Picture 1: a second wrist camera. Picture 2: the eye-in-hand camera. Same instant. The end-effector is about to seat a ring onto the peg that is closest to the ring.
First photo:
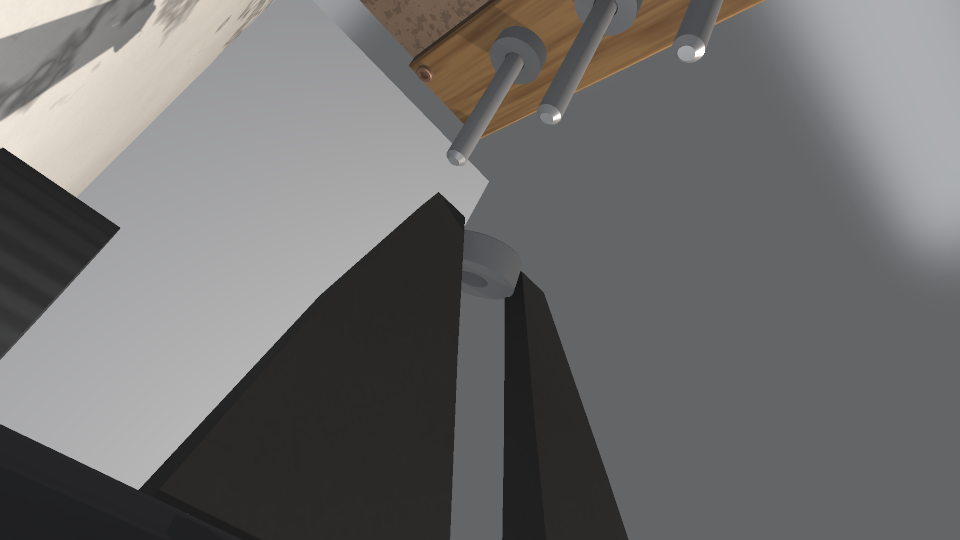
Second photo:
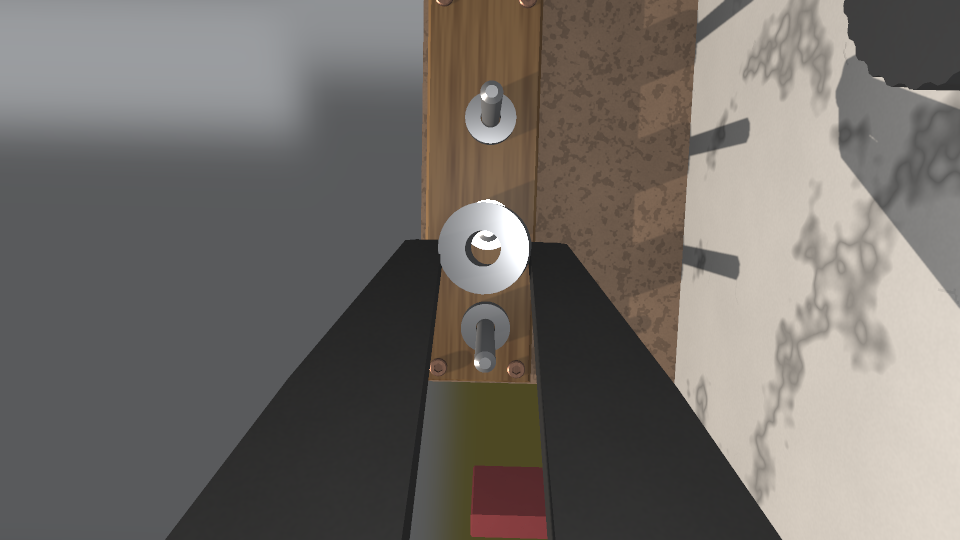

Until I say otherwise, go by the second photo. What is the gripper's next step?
Tilt the ring's tail end 9° right, pivoting on its leading end. Shift the ring 0.0014 m up in the image. Then push it straight on.
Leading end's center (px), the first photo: (480, 252)
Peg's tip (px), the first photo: (546, 118)
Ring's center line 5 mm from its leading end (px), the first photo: (473, 273)
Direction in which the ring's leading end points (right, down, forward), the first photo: [0.30, -0.87, 0.38]
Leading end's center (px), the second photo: (488, 247)
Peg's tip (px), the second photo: (488, 230)
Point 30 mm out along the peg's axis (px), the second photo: (488, 237)
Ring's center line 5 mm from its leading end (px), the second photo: (483, 248)
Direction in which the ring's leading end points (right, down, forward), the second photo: [0.17, -0.08, 0.98]
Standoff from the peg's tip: 0.0412 m
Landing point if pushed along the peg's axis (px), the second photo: (487, 235)
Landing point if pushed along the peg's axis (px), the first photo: (551, 116)

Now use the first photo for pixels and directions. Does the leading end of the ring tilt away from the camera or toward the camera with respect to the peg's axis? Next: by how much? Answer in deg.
Toward, 6°

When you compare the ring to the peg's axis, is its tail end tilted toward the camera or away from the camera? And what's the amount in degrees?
Away, 6°
